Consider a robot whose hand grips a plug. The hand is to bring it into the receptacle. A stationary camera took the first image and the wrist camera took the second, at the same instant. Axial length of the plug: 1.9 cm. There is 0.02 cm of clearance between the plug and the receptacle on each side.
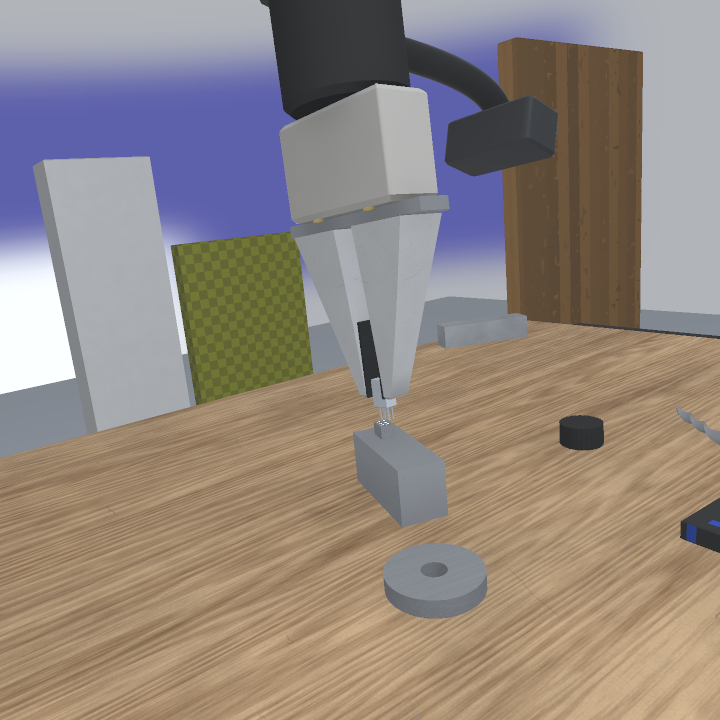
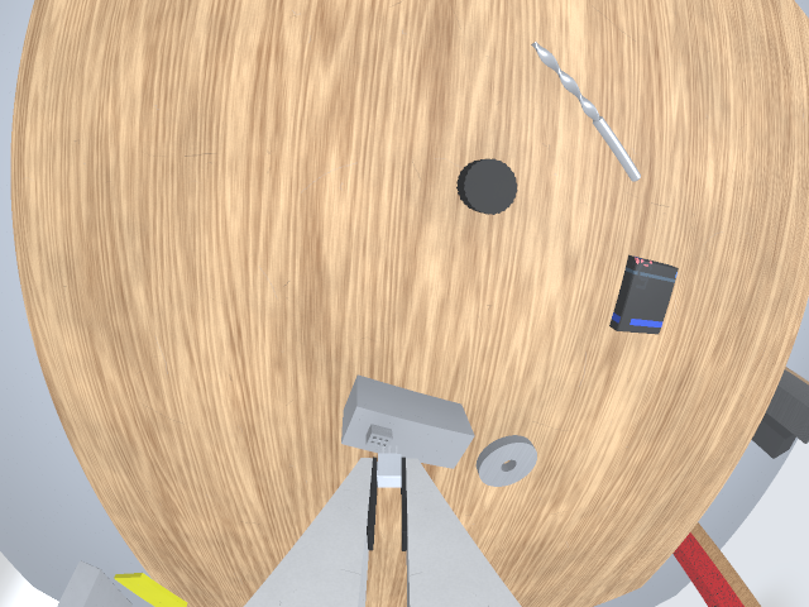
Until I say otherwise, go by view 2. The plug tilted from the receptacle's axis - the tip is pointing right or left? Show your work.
Tip at (390, 448)
10 mm back along its center line: (389, 465)
If it were straight, that would be at (391, 466)
The difference has a component of 2.4 px left
At about 2.67 px/mm, that's 2.4 / 2.67 = 0.9 mm
Its back end leans asin(0.9 / 10) = 5° that way, so its tip points right
=> Right

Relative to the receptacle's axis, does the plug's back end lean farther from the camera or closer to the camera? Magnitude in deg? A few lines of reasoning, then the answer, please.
Tip at (390, 448)
10 mm back along its center line: (389, 465)
If it were straight, that would be at (391, 466)
The difference has a component of 0.7 px closer to the camera
At about 1.83 px/mm, that's 0.7 / 1.83 = 0.4 mm
Its back end leans asin(0.4 / 10) = 2° that way, so its tip points farther from the camera
=> 2° closer

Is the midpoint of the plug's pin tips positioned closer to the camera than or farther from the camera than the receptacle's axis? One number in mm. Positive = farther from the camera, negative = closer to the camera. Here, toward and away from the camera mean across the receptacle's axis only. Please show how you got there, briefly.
View 2: tip at (390, 448), receptacle at (379, 441)
View 1: tip at (387, 418), receptacle at (383, 423)
Let g be the gap along the axis, d the offset away from view 2's camera, and s the offset to the right in view 2
s ≈ 3.9 mm
In view 2 it looks 3.2 mm out along the axis: 0.66 g + 0.75 d - 0.01 s = 3.2
In view 1 it looks 1.7 mm out along the axis: 0.94 g - 0.23 d - 0.23 s = 1.7
Solving: g = 3.1 mm, d = 1.6 mm
=> 1.6

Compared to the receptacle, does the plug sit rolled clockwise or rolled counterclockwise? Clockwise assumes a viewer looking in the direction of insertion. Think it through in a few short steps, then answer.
Across its tip, its midline runs from (382, 448) to (397, 449)
Matched to the receptacle, that would run from (383, 446) to (396, 450)
So it's rolled about 21° counterclockwise
=> Counterclockwise
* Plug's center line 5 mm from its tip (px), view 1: (385, 408)
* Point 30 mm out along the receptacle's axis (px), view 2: (383, 497)
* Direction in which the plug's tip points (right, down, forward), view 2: [0.00, -0.30, 0.95]
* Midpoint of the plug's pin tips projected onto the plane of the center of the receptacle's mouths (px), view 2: (389, 443)
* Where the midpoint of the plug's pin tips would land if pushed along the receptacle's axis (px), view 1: (387, 425)
